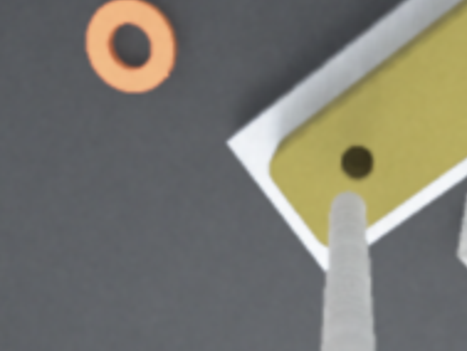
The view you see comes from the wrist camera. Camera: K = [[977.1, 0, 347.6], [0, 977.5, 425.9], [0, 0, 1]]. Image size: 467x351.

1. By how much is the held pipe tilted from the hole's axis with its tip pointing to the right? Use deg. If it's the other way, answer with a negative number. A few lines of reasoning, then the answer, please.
Tip at (348, 209)
50 mm back along its center line: (348, 284)
If it were straight, that would be at (337, 284)
The difference has a component of 10.8 px to the right
At about 6.1 px/mm, that's 10.8 / 6.1 = 1.8 mm
Its tail end leans asin(1.8 / 50) = 2° that way, so its tip points to the left
=> -2

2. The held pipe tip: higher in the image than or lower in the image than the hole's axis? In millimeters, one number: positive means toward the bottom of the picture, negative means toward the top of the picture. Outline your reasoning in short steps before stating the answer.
Tip at (348, 209), hole at (357, 162)
Gap along the axis ≈ 23.2 mm
Pushed straight in, it lands at (351, 184)
Its miss has a component of 21.8 px toward the bottom of the picture
Scale that way ≈ 4.4 px/mm
Offset = 21.8 / 4.4 = 5.0 mm
=> 5.0
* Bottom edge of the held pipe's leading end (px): (348, 226)
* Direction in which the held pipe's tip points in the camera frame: [0.00, -0.45, 0.90]
